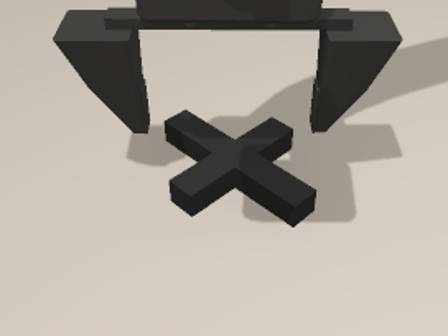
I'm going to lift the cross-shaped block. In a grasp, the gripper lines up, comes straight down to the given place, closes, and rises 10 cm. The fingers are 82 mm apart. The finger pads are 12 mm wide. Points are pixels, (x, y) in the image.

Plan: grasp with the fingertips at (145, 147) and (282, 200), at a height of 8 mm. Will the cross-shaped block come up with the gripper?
No.
